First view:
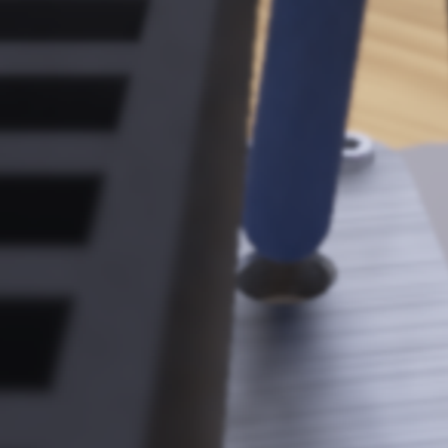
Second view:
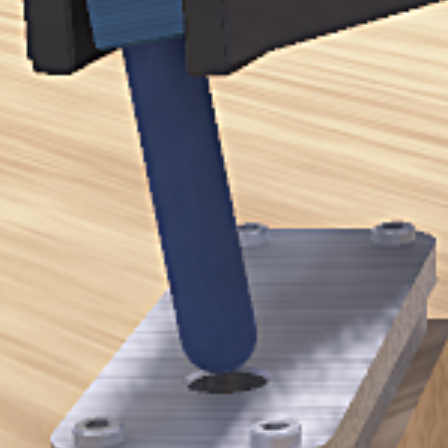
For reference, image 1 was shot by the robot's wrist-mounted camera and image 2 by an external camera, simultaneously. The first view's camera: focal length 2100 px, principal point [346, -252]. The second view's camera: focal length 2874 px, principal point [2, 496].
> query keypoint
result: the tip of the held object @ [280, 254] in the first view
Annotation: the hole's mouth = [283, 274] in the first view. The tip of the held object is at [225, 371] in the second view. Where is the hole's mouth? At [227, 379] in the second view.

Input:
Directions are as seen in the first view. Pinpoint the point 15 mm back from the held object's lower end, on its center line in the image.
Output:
[302, 106]
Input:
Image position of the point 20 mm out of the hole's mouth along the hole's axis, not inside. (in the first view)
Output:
[281, 73]
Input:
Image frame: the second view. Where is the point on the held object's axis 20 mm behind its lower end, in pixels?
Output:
[190, 191]
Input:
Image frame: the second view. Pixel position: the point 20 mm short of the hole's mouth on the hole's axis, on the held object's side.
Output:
[216, 199]
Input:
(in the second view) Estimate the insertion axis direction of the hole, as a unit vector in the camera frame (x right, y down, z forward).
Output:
[0.08, 0.94, 0.34]
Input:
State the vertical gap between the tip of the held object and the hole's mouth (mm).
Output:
1.3
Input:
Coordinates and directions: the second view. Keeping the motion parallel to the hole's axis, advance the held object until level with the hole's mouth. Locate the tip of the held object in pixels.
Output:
[226, 382]
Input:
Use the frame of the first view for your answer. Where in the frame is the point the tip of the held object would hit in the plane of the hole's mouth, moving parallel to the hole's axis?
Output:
[280, 267]
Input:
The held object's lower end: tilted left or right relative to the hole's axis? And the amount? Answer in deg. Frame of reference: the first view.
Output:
8 degrees left
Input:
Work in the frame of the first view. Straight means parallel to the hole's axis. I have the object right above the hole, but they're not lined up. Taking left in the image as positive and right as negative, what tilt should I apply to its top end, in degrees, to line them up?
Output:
8°
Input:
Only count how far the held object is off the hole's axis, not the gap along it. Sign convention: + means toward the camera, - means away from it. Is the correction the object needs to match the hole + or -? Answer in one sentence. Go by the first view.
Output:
The correction is +.
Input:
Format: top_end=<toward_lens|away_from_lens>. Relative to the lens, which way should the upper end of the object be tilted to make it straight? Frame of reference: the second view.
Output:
top_end=toward_lens
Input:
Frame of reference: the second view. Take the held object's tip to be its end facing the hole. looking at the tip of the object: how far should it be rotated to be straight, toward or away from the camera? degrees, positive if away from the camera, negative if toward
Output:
+3°
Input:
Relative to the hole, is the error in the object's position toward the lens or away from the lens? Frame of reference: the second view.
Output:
Toward the lens
